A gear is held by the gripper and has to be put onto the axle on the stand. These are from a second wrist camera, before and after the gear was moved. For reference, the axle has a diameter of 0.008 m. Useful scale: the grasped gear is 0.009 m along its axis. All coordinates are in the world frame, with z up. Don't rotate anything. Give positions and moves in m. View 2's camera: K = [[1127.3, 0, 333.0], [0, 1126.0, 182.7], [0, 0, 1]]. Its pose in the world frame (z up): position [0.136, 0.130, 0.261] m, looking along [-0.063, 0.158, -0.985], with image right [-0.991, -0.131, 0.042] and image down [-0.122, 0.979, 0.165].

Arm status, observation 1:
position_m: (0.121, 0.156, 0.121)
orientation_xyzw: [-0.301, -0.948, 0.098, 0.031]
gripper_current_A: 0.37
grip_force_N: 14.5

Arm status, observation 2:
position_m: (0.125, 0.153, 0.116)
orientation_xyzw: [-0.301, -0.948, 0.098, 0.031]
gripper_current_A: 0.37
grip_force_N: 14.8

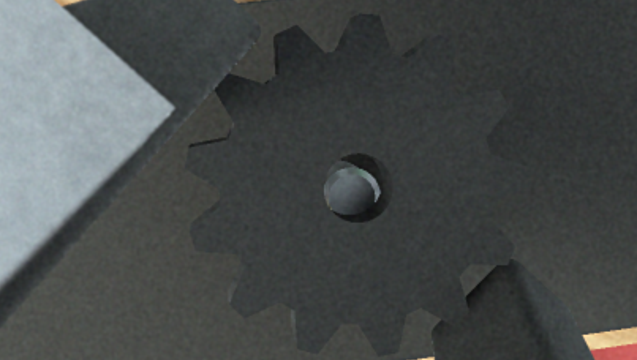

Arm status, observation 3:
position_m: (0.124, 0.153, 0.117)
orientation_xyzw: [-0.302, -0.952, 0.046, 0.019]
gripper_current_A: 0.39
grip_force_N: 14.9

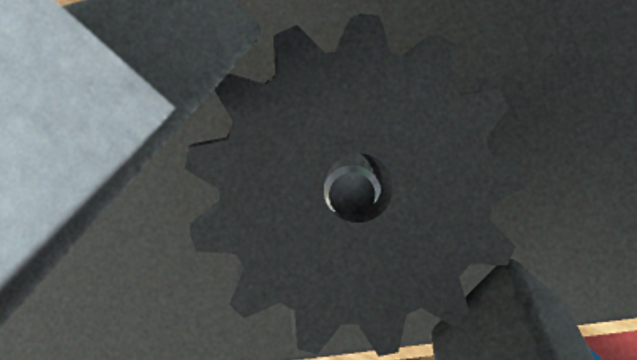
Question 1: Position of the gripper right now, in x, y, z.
(0.124, 0.153, 0.117)
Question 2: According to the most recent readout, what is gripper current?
0.39 A
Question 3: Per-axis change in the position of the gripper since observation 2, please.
(-0.001, 0.000, 0.001)
